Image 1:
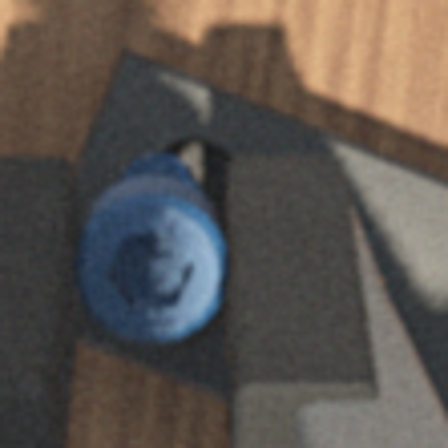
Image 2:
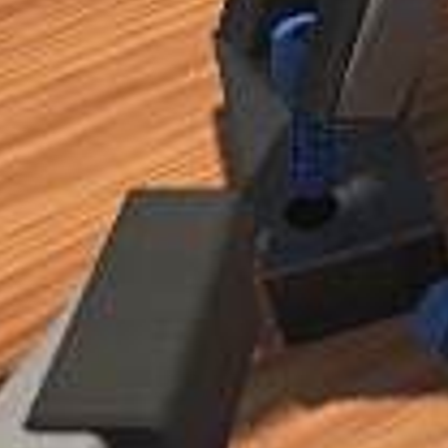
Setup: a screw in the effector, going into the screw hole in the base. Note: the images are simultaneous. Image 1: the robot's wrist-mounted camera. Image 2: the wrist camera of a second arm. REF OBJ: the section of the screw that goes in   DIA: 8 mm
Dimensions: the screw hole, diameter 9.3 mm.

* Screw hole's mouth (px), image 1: (193, 183)
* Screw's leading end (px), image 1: (159, 190)
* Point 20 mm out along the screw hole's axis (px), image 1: (193, 182)
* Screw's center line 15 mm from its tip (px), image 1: (154, 229)
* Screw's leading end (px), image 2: (316, 182)
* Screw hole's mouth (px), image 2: (312, 209)
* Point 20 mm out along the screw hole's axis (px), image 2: (284, 119)
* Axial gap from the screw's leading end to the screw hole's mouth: 8 mm
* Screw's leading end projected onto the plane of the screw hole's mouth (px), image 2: (326, 217)
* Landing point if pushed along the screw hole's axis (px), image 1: (160, 190)

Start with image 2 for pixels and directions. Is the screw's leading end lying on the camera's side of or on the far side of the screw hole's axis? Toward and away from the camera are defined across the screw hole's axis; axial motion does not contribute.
Camera's side

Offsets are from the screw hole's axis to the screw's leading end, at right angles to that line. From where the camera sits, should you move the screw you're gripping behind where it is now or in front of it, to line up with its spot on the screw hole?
Behind

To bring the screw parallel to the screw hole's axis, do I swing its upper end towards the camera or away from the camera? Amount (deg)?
5 deg towards

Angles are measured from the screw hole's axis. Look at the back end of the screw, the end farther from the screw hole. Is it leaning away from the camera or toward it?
Away

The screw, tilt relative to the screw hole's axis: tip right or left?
Left

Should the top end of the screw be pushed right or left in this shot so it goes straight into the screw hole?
Left.

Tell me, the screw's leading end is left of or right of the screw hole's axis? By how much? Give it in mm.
2 mm right

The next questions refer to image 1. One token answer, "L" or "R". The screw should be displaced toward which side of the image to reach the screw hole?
R

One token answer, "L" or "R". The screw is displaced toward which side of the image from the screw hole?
L
